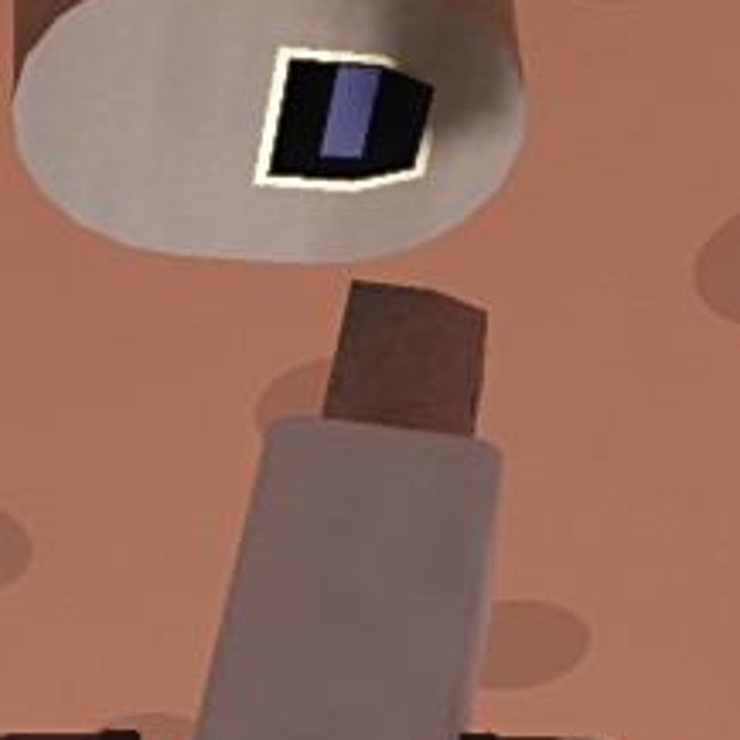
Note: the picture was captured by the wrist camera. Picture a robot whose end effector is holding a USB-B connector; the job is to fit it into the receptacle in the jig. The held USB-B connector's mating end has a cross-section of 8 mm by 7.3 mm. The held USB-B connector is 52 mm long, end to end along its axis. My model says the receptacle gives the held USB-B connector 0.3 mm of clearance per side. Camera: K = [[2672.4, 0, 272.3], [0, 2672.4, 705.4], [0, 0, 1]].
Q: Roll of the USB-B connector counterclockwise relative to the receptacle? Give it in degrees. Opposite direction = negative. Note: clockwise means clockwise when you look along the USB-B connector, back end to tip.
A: 9
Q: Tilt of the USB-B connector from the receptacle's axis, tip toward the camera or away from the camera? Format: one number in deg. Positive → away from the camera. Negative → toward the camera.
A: 2
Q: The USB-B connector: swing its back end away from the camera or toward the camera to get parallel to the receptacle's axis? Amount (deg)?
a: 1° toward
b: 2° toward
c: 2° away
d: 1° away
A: c
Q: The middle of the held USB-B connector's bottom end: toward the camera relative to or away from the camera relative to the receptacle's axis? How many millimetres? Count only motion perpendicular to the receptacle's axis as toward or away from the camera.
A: Away, 8 mm
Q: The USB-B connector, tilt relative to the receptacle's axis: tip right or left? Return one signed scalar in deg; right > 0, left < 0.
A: 12
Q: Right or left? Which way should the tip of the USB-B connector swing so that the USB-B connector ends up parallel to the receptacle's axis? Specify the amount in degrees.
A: Left, 12°
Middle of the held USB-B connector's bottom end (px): (418, 336)
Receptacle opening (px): (351, 123)
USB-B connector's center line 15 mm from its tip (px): (375, 553)
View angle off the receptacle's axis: 44°
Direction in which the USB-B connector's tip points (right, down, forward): [0.18, -0.81, 0.56]
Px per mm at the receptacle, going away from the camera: 13.8
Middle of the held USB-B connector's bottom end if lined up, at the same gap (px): (360, 238)
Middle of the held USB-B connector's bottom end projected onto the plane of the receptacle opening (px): (408, 222)
